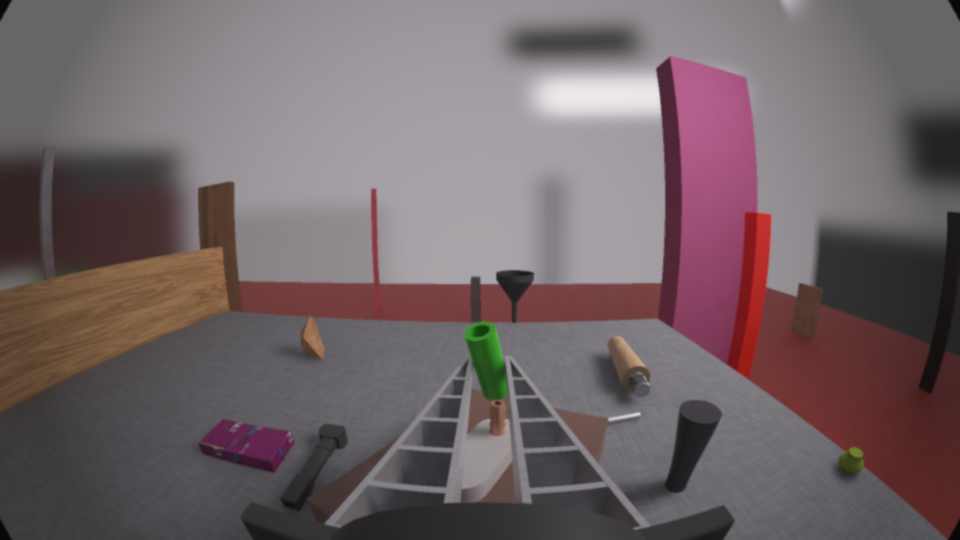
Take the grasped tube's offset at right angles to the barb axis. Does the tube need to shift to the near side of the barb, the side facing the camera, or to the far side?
far
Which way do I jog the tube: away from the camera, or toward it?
away
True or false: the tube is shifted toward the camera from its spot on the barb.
True
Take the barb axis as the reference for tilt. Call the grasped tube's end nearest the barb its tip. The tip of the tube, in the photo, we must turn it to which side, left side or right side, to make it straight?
left
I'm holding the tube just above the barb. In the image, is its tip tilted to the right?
Yes
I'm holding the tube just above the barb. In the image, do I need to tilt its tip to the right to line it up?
No
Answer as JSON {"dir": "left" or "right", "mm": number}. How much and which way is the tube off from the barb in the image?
{"dir": "left", "mm": 1}
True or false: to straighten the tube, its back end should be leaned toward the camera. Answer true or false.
false
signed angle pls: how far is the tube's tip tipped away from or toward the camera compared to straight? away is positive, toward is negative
+16°
